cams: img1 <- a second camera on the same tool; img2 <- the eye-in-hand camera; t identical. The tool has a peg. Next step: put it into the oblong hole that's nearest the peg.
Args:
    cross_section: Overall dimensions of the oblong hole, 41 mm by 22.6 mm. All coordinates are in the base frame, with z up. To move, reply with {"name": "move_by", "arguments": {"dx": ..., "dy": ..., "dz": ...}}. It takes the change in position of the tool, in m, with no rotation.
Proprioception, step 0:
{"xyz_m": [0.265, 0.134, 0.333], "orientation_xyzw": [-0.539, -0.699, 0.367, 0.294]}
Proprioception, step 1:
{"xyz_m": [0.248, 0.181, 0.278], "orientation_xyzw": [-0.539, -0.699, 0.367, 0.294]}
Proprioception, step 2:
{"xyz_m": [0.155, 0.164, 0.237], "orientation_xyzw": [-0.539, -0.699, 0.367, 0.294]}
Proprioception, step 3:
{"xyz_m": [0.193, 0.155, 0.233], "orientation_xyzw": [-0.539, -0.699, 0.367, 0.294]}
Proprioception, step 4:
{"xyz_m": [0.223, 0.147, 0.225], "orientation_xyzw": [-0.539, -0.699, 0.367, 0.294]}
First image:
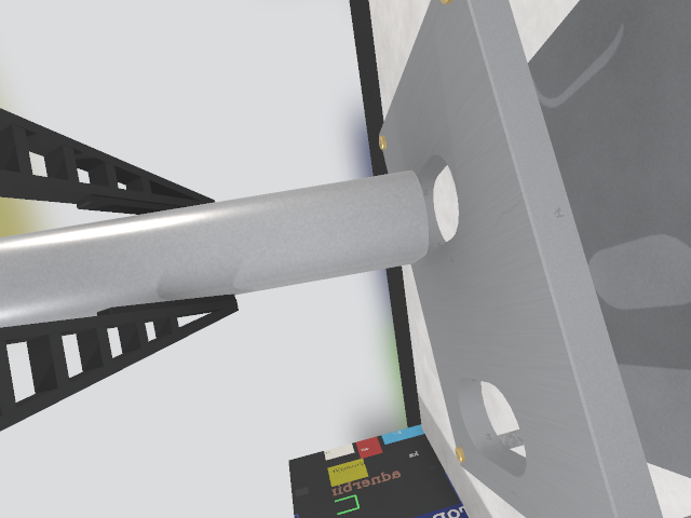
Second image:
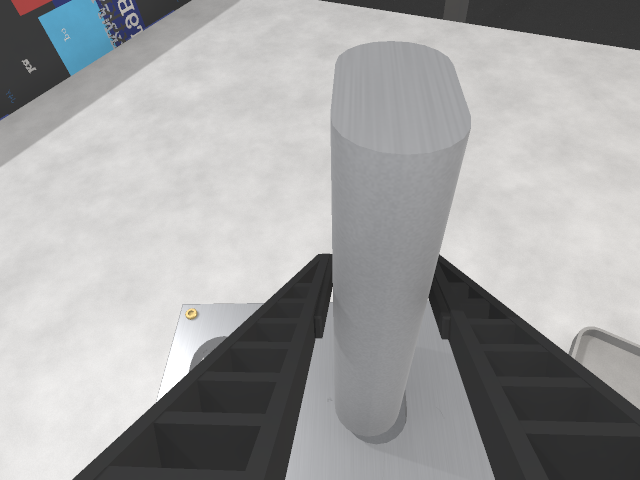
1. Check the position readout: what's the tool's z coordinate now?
0.225
